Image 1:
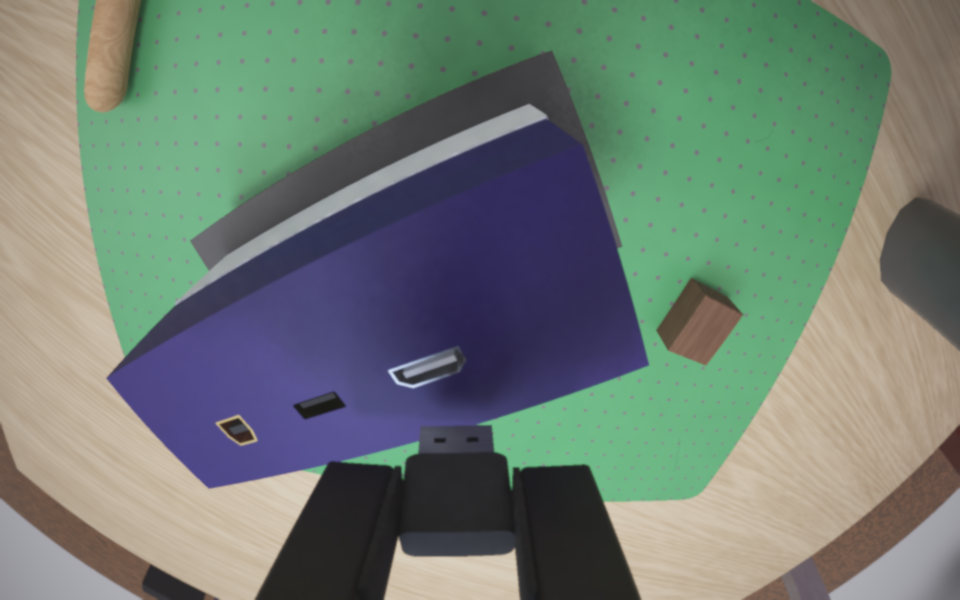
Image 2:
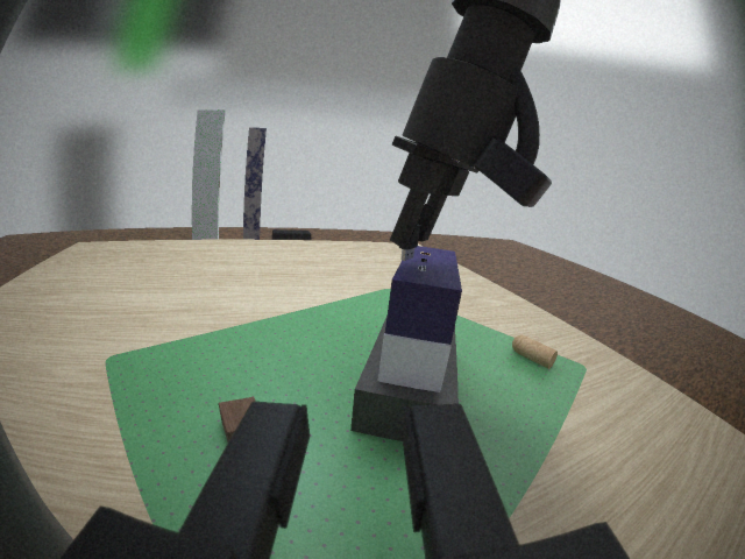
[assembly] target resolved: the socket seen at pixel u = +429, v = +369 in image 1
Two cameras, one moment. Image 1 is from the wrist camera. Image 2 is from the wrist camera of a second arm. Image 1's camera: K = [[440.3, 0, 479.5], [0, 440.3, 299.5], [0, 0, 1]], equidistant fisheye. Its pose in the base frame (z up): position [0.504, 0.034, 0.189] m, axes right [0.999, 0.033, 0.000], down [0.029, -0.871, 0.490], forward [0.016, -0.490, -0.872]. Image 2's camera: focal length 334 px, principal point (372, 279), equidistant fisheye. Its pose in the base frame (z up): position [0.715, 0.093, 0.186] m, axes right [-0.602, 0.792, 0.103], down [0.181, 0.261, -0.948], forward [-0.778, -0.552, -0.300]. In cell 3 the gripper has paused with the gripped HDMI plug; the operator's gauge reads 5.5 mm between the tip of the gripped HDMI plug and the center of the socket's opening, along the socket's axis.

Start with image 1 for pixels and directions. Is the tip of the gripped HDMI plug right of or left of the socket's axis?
Right
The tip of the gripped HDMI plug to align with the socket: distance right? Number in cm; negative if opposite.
-0.65
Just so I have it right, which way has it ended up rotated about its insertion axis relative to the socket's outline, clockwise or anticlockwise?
Clockwise
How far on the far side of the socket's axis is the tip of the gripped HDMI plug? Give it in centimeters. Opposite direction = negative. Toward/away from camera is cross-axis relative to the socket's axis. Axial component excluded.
1.11
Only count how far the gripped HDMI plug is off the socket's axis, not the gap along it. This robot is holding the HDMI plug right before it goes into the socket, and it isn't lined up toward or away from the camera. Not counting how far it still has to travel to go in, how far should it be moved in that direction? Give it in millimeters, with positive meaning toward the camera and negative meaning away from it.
+11.1 mm
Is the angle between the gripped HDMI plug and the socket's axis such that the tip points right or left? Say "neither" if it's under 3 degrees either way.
neither
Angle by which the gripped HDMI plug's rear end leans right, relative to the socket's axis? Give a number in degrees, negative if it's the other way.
2
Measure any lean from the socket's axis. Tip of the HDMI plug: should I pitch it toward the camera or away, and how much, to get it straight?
Toward, 3°
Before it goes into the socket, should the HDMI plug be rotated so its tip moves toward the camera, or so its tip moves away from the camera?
It should be rotated so its tip moves toward the camera.
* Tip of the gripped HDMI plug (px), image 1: (456, 432)
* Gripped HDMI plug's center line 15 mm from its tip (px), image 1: (456, 491)
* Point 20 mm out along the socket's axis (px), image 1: (417, 447)
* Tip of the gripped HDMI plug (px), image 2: (406, 258)
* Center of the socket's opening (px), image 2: (422, 268)
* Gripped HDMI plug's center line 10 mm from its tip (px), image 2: (408, 246)
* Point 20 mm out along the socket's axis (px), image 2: (425, 242)
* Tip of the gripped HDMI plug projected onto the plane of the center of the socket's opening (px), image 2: (405, 265)
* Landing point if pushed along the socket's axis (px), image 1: (457, 413)
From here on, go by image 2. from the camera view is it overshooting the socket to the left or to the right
to the left
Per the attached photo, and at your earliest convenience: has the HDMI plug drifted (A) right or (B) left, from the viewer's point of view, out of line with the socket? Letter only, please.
B
